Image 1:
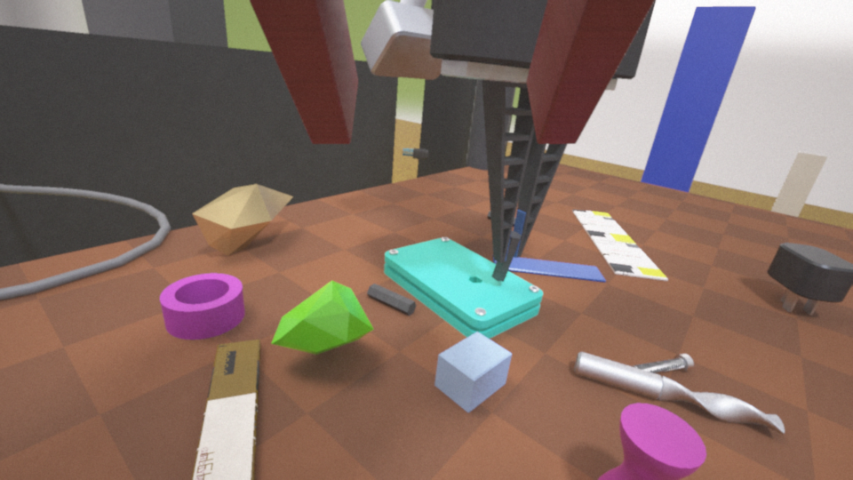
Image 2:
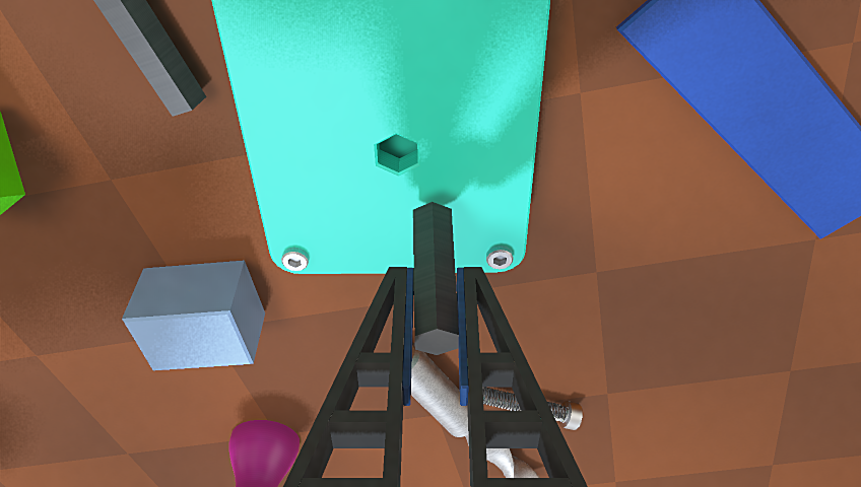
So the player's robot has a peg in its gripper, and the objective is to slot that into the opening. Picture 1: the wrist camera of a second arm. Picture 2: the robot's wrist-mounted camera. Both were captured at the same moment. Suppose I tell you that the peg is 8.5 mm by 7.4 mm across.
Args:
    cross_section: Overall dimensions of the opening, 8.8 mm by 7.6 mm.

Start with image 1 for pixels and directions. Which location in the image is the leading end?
(498, 277)
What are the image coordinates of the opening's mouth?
(475, 279)
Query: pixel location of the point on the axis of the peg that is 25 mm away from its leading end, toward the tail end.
(512, 239)
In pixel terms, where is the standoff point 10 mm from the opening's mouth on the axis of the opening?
(477, 264)
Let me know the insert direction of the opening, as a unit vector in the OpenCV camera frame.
[-0.09, 0.91, 0.40]
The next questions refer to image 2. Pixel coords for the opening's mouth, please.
(397, 155)
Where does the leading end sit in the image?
(432, 216)
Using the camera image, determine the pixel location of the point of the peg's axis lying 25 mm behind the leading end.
(436, 326)
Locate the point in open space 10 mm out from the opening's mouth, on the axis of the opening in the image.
(395, 187)
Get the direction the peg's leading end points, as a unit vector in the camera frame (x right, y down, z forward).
[-0.03, -0.78, 0.63]
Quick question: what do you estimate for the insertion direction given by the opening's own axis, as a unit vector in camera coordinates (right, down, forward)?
[0.00, -0.67, 0.74]
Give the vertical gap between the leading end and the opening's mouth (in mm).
5 mm
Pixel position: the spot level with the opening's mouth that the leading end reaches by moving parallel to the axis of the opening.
(432, 200)
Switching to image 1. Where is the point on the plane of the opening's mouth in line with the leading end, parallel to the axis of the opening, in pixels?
(497, 285)
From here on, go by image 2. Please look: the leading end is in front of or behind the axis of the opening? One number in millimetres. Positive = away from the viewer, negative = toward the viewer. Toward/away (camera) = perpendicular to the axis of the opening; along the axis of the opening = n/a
11
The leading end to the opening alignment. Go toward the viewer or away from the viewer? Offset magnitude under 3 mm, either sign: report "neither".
toward
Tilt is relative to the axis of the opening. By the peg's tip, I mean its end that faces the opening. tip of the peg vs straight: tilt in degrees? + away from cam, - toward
-9°
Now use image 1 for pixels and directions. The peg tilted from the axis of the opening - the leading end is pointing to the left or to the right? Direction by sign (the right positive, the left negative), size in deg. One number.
-8
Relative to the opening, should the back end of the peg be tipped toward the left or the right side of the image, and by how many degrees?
Toward the left side, 8 degrees
